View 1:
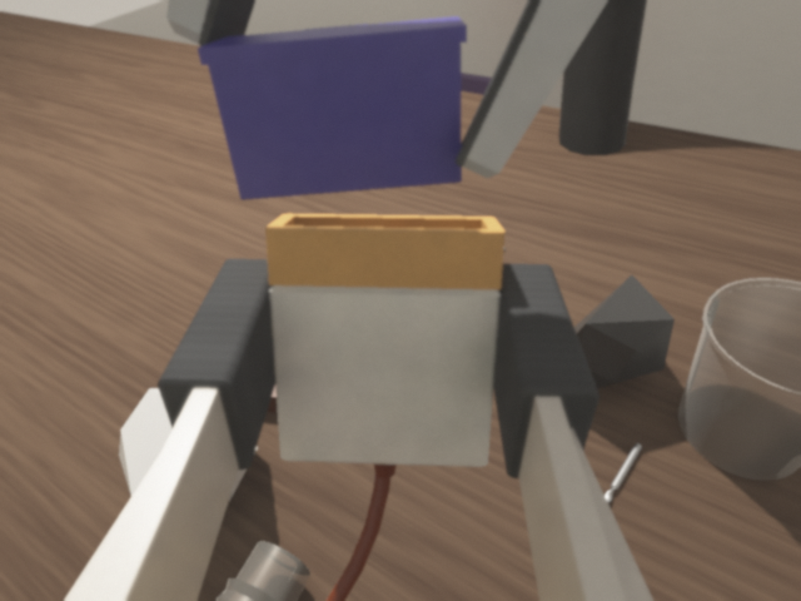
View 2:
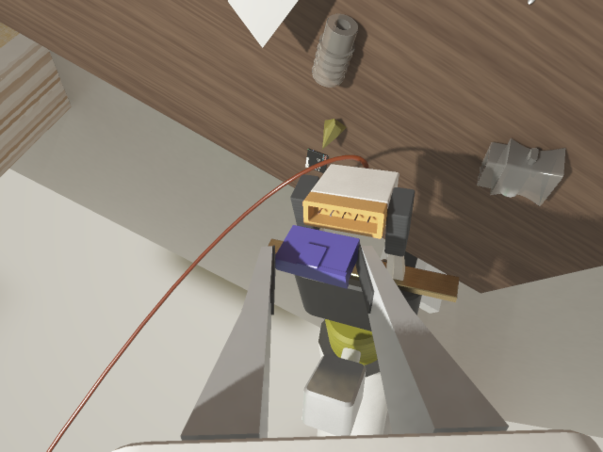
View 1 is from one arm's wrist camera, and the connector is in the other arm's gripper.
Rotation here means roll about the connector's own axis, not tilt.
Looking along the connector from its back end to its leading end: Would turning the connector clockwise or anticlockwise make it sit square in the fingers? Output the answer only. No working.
clockwise
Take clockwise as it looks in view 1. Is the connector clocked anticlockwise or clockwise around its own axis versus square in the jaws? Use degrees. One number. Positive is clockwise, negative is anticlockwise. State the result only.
-13.6
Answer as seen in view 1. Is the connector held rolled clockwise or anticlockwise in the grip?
anticlockwise
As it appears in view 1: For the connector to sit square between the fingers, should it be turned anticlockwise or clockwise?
clockwise
